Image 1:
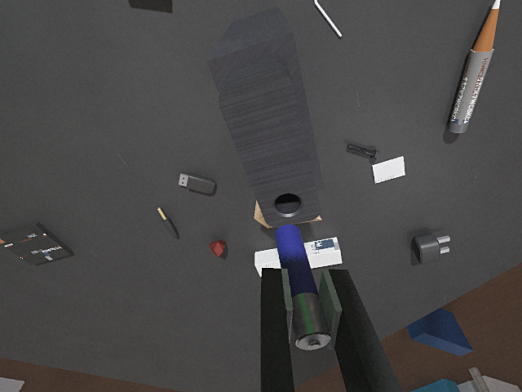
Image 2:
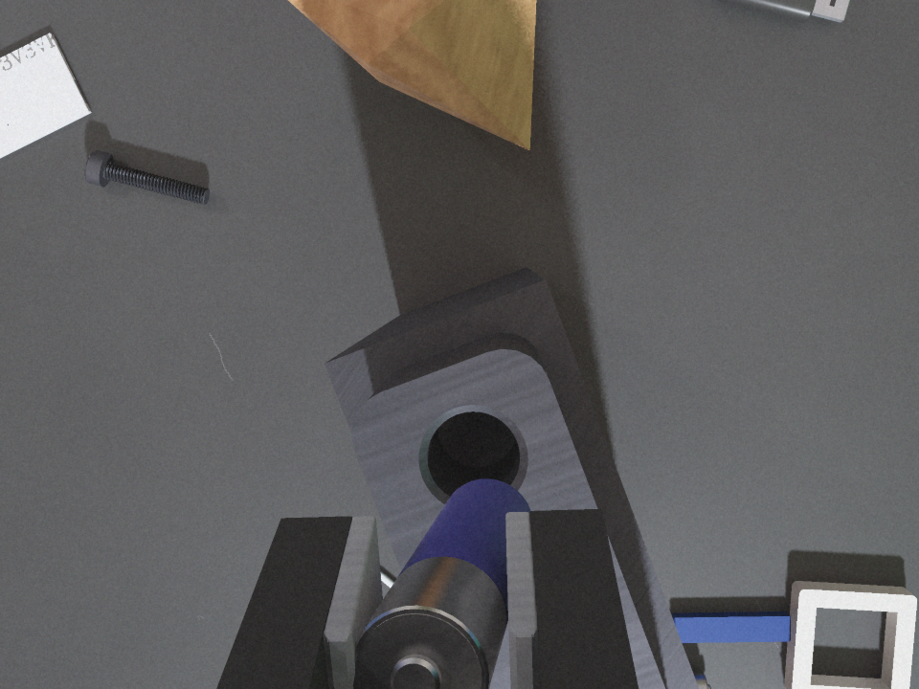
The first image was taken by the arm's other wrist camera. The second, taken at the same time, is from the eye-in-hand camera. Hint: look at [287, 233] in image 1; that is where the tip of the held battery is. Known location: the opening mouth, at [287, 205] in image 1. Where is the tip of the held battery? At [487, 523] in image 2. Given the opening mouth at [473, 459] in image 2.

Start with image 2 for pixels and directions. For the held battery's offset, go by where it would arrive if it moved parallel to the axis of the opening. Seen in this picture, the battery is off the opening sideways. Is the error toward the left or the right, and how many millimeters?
Toward the right, 2.2 mm
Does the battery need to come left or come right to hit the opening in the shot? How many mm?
Left, 2.2 mm
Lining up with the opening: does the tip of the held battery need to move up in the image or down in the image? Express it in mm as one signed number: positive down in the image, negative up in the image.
-3.1
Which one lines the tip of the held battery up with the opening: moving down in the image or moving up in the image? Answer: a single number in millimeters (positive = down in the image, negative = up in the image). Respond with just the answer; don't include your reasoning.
-3.1
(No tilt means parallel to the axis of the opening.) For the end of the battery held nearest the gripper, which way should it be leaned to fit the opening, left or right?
right
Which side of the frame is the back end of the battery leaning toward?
Left
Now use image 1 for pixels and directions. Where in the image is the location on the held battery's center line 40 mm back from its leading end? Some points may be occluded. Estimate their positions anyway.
[310, 328]
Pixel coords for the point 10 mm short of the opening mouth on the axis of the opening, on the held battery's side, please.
[289, 219]
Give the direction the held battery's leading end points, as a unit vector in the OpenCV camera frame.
[-0.11, -0.63, 0.77]
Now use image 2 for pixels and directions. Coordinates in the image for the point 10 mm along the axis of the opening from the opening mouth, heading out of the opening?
[471, 474]
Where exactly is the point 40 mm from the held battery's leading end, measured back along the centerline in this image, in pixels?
[427, 656]
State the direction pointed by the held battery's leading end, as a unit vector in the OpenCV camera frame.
[0.14, -0.09, 0.99]
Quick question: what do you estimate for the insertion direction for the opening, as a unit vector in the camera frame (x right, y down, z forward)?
[0.04, -0.09, 1.00]
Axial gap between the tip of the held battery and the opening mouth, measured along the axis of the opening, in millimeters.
21.5 mm
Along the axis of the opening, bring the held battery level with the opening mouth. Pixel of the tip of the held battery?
[489, 482]
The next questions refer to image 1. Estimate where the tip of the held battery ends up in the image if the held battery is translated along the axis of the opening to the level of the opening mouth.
[284, 200]
